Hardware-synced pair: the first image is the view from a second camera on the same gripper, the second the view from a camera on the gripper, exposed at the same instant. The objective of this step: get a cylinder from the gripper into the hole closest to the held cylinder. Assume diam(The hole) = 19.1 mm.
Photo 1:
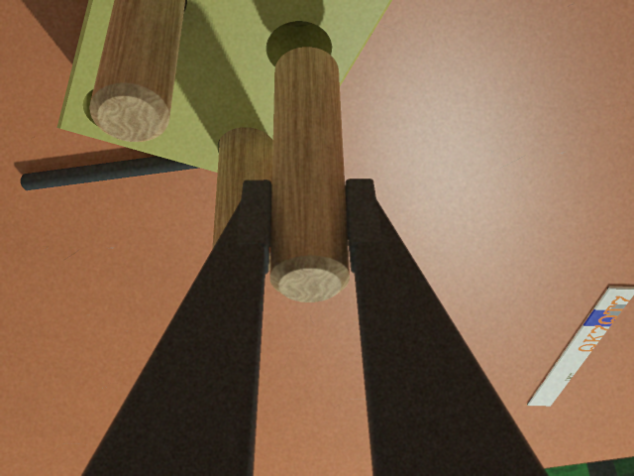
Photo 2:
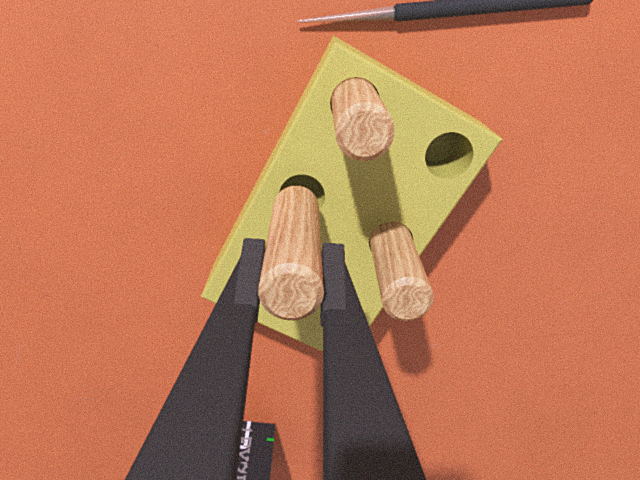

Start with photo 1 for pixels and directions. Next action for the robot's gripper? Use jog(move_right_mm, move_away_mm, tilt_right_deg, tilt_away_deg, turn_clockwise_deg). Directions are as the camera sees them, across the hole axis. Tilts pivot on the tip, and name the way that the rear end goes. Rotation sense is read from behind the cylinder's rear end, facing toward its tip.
jog(-2.0, 0.6, 1, -2, 0)
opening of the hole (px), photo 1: x=299, y=49
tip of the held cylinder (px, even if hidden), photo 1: x=306, y=67
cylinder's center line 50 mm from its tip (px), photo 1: x=308, y=207
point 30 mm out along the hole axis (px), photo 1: x=301, y=120
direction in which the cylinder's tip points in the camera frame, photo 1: [-0.02, -0.80, 0.59]
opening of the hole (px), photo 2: x=301, y=196
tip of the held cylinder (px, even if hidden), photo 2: x=296, y=205
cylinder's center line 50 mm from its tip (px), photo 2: x=292, y=260
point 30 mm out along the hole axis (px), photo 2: x=299, y=225
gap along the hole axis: 9.4 mm
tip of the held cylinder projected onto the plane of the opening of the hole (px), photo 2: x=297, y=197
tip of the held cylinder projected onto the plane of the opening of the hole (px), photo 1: x=305, y=47
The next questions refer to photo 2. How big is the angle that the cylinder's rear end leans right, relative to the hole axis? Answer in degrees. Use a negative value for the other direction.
1
